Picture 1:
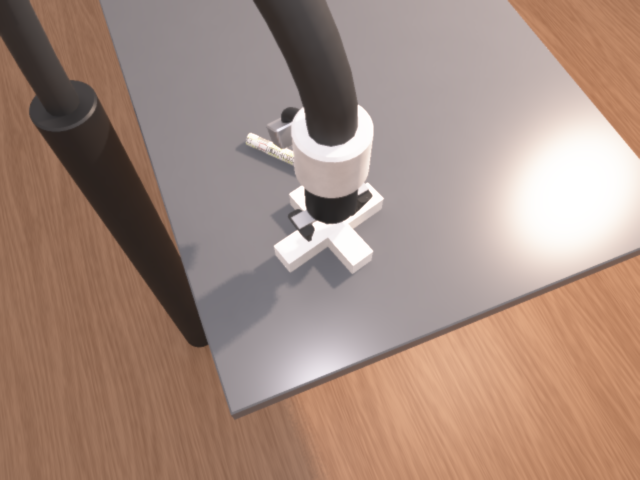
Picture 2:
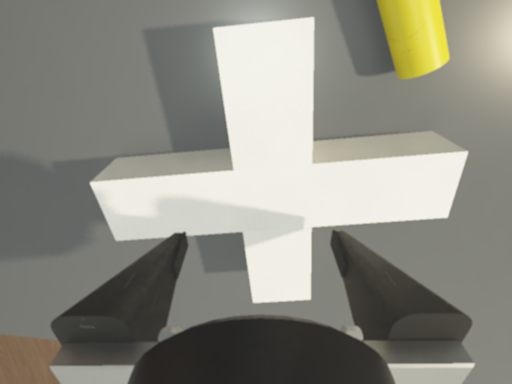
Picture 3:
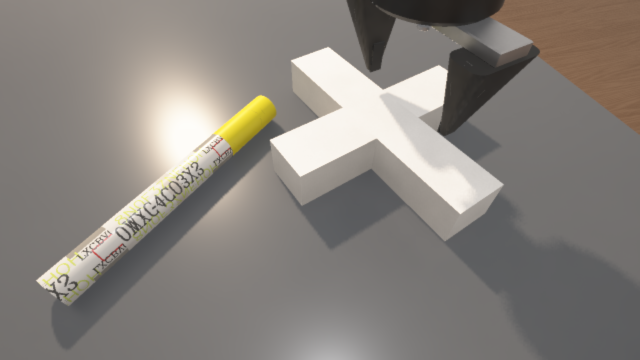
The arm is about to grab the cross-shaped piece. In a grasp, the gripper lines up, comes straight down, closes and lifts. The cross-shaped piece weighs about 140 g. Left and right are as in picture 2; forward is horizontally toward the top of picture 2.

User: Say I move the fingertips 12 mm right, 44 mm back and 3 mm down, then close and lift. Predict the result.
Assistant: The fingers miss it, and close on air.

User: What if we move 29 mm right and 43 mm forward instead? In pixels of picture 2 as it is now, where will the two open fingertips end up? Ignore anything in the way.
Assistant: (265, 130) and (446, 128)

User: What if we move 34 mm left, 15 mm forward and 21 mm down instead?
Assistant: (111, 179) and (242, 178)

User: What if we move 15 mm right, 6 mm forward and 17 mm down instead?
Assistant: (230, 202) and (359, 200)

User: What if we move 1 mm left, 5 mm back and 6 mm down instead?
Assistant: (189, 238) and (323, 237)

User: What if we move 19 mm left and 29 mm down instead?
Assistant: (160, 198) and (276, 197)
